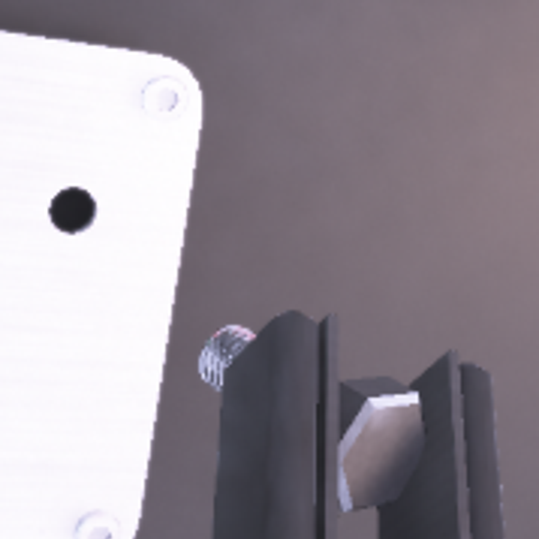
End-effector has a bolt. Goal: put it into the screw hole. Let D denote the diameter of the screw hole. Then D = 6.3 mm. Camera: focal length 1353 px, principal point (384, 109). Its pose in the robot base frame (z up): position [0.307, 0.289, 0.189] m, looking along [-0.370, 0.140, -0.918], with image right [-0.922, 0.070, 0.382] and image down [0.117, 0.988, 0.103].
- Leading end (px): (224, 355)
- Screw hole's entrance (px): (73, 210)
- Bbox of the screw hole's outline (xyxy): [48, 186, 97, 234]
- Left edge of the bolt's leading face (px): (197, 363)
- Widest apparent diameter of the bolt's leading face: 67 px
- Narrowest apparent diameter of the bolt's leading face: 47 px
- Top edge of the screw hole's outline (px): (72, 186)
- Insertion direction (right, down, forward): [-0.38, -0.10, 0.92]
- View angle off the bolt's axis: 43.3°
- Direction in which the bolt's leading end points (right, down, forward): [-0.67, -0.23, 0.71]
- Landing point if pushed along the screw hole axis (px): (94, 226)
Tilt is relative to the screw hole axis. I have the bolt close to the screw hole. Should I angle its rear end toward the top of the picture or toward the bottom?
Top
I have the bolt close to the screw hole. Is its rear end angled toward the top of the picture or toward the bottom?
Bottom
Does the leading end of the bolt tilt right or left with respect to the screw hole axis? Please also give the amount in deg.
19.6° left
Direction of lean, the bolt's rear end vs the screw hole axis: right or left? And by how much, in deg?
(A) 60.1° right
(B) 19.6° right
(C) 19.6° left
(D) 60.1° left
B
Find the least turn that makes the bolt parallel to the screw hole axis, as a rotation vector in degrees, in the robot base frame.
[10, 19, 0]
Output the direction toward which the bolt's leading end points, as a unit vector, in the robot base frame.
[0.32, -0.18, -0.93]
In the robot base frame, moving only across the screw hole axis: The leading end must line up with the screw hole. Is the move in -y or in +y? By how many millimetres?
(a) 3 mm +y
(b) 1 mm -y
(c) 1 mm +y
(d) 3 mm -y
d
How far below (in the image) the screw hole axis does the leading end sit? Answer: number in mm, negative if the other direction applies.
2
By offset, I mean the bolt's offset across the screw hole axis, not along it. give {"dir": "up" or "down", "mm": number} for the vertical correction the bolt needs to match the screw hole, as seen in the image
{"dir": "up", "mm": 2}
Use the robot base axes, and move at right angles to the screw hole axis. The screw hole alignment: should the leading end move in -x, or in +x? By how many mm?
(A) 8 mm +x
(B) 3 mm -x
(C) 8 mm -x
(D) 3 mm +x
D
